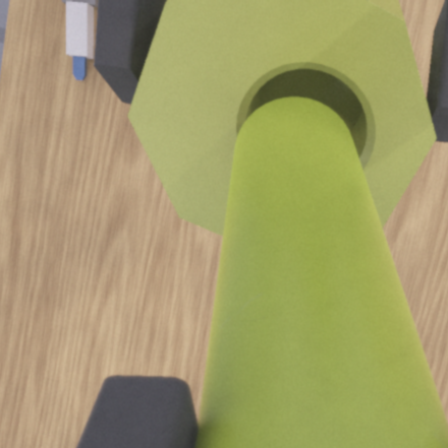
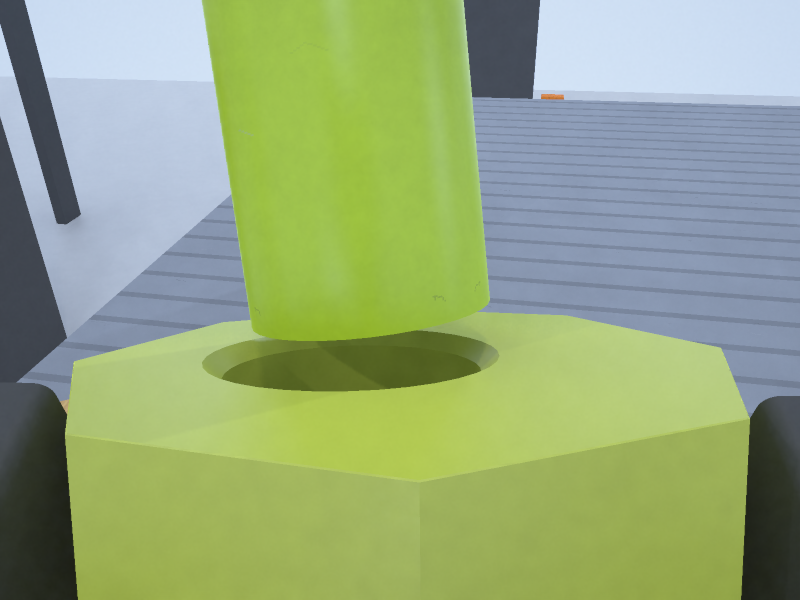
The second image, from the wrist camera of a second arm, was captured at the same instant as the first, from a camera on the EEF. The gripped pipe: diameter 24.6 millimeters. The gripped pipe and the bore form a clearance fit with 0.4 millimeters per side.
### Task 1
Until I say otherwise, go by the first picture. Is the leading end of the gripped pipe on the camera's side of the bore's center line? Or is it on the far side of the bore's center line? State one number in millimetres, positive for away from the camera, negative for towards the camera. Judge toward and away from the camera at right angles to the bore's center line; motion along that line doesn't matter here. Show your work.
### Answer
The first picture: tip at [295, 157], bore at [306, 133]
The second picture: tip at [371, 309], bore at [352, 353]
Let g be the gap along the axis, d the offset away from the first picture's camera, and s the offset to the right in the first picture
s ≈ -1.4 mm
In the first picture it looks 5.1 mm out along the axis: 0.34 g + 0.94 d + 0.01 s = 5.1
In the second picture it looks 4.5 mm out along the axis: 0.98 g + 0.2 d + 0.03 s = 4.5
Solving: g = 3.8 mm, d = 4.1 mm
=> 4.1
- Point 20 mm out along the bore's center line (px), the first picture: [300, 171]
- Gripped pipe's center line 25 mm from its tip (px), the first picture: [299, 204]
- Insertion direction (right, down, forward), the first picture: [0.01, -0.55, 0.84]
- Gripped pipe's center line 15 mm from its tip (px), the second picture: [353, 163]
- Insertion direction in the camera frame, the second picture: [0.02, 0.99, 0.13]
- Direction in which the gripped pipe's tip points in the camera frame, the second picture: [0.11, 0.98, 0.18]
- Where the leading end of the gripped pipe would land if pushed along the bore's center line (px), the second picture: [371, 345]
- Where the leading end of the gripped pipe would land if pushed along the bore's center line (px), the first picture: [296, 150]
